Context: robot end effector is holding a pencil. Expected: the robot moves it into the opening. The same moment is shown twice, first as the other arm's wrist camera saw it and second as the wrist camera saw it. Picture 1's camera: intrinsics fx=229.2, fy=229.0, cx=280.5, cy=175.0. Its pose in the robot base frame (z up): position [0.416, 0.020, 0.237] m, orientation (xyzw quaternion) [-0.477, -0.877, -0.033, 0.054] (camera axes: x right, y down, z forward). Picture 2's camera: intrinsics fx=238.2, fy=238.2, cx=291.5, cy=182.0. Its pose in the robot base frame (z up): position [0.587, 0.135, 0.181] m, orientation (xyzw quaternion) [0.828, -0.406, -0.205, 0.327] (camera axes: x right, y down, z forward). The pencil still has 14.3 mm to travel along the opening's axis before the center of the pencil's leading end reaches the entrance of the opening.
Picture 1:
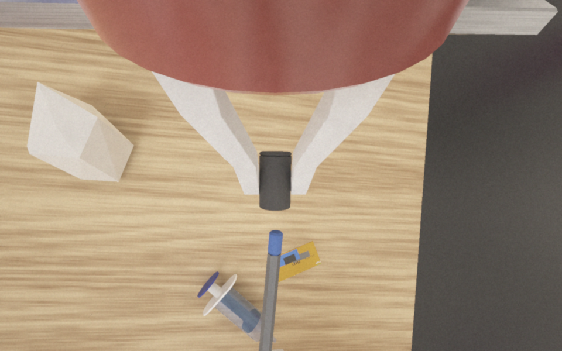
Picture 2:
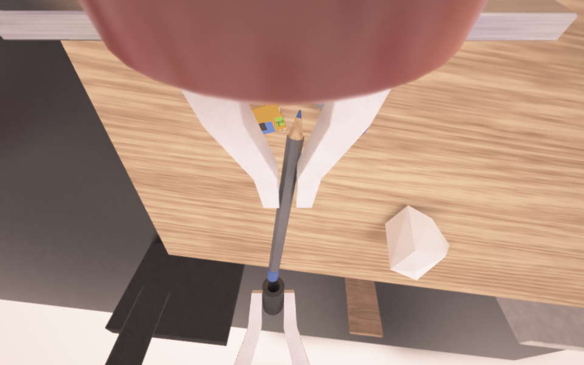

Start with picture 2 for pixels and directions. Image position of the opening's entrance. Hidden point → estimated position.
(273, 286)
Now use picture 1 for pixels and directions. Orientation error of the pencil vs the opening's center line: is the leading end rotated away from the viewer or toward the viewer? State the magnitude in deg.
Away, 1 deg
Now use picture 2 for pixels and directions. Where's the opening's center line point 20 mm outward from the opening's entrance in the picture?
(273, 271)
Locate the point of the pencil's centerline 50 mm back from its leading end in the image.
(279, 233)
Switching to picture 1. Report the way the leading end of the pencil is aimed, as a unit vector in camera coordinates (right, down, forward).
[0.09, -0.99, -0.12]
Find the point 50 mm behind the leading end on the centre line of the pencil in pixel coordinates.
(268, 313)
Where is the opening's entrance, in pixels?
(274, 206)
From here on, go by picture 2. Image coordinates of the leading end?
(272, 277)
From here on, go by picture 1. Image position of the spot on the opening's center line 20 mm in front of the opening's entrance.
(274, 240)
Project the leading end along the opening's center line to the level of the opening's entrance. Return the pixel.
(276, 206)
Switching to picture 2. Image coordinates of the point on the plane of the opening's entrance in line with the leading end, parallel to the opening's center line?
(272, 287)
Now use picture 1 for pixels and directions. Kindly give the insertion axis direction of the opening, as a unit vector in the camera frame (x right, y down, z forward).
[0.02, -0.99, -0.15]
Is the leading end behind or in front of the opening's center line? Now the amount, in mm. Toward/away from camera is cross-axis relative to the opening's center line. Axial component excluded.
In front, 1.4 mm
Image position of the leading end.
(276, 231)
